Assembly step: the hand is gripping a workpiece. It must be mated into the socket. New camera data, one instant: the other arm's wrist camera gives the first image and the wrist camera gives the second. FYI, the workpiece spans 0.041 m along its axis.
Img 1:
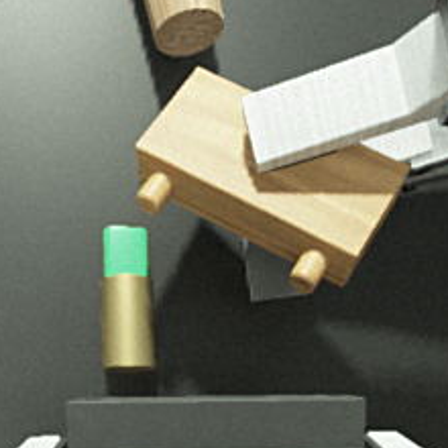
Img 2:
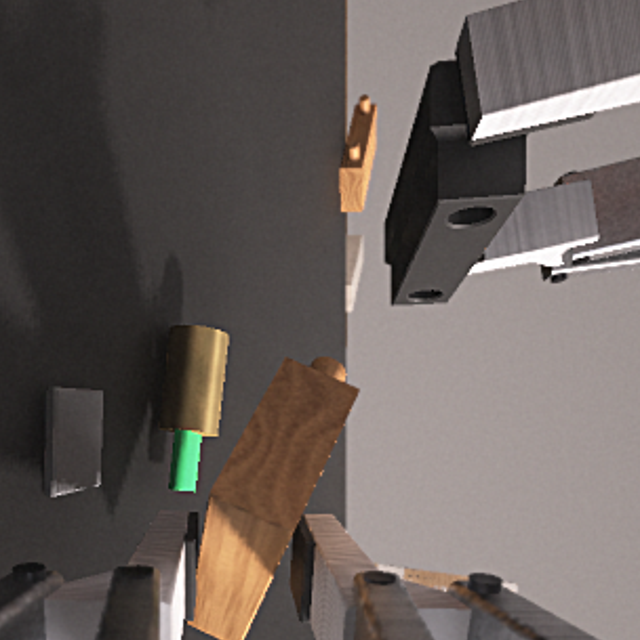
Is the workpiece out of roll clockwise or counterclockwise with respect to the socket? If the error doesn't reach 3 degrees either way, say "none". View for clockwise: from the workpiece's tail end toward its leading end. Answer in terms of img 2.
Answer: Clockwise
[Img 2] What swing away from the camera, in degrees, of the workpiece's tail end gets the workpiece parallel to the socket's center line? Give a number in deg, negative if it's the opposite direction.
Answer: 36
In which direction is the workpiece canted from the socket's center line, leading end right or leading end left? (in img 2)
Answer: Right
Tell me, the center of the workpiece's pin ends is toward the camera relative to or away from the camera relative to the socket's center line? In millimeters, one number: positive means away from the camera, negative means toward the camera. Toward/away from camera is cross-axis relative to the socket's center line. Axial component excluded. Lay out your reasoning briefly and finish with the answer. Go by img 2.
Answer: Img 2: leading end at (303, 436), socket at (443, 263)
Img 1: leading end at (221, 244), socket at (214, 397)
Let g be the gap along the axis, d the offset away from img 2's camera, and s the offset to the right in img 2
s ≈ -30.6 mm
In img 2 it looks 32.1 mm out along the axis: 0.95 g + 0.32 d + 0.03 s = 32.1
In img 1 it looks 2.2 mm across the axis (right is positive): -0.99 d + 0.15 s = 2.2
Solving: g = 37.1 mm, d = -6.9 mm
So: -6.9
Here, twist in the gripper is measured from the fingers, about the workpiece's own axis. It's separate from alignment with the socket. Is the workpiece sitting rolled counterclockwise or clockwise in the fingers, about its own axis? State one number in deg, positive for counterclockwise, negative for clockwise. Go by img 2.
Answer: -6
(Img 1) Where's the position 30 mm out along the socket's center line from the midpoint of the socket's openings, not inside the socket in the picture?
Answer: (213, 251)
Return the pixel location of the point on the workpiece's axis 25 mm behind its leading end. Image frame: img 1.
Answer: (269, 176)
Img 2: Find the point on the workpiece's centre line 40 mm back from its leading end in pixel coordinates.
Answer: (229, 584)
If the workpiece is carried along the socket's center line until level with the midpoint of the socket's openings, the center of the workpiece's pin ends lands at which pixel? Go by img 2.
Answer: (301, 266)
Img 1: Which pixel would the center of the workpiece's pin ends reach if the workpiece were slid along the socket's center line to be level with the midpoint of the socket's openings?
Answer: (222, 391)
